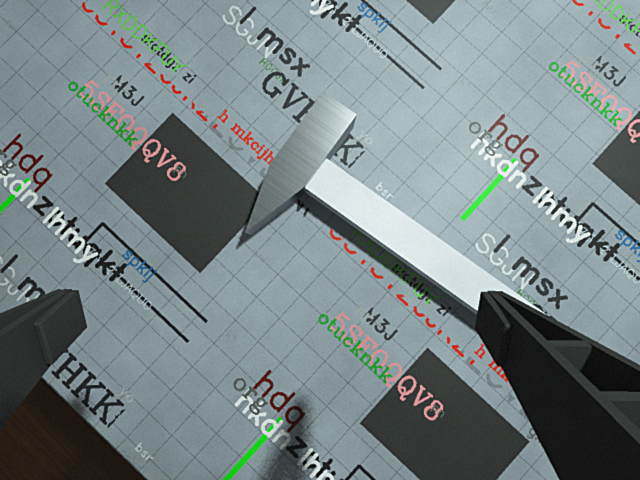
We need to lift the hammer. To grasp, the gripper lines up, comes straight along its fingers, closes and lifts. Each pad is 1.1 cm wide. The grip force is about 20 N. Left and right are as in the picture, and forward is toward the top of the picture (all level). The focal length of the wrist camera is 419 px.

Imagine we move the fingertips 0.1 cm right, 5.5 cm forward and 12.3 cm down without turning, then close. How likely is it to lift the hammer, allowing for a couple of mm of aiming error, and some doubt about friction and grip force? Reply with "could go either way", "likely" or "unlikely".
unlikely

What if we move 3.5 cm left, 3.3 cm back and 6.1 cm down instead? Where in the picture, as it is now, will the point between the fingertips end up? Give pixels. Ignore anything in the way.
(204, 378)

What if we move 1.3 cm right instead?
(334, 309)

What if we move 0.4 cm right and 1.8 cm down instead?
(299, 302)

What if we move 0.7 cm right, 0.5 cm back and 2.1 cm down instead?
(311, 318)

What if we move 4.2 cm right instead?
(450, 309)

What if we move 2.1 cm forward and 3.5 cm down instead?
(290, 233)

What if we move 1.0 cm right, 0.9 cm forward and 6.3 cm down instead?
(321, 269)
